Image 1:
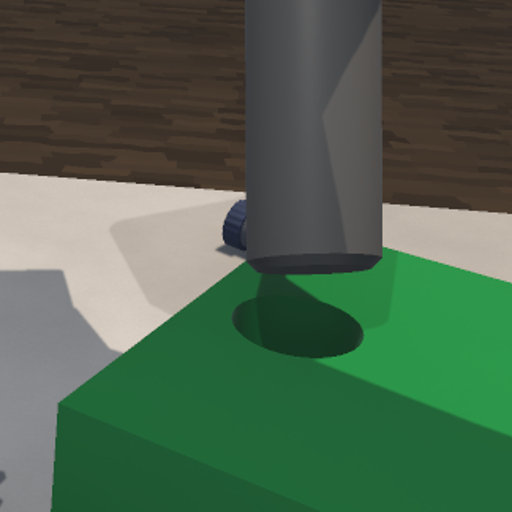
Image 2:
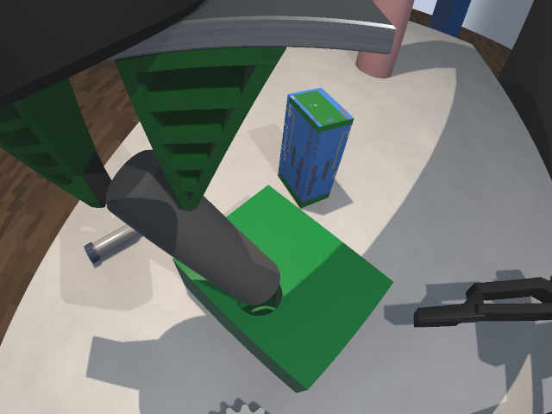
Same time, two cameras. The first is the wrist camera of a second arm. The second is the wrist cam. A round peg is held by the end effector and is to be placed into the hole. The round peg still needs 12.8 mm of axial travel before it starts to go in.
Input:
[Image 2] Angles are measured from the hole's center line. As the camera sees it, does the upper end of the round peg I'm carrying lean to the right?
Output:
No
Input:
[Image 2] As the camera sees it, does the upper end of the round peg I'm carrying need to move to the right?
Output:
Yes
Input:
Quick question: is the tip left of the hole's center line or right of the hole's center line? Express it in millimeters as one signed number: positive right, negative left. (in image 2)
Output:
+0.1
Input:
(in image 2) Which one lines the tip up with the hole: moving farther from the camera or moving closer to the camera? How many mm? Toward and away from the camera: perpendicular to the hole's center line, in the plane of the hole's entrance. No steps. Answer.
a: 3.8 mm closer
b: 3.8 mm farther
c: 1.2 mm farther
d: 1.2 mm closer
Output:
d
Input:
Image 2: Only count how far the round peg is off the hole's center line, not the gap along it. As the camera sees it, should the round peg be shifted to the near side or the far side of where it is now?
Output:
the near side
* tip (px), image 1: (313, 269)
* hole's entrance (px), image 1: (297, 325)
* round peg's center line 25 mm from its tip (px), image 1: (312, 147)
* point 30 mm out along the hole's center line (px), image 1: (323, 190)
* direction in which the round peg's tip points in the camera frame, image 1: [0.01, 1.00, 0.01]
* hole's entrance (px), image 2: (258, 293)
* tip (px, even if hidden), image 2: (259, 282)
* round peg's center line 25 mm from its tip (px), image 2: (233, 263)
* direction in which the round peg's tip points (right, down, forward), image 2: [0.45, 0.55, 0.70]
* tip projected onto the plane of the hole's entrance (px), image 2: (258, 291)
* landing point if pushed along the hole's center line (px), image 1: (302, 325)
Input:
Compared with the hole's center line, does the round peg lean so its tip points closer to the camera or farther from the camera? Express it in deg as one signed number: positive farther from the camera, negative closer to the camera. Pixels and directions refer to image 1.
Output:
-29
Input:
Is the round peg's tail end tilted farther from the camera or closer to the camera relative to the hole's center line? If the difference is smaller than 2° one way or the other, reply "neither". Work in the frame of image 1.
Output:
farther
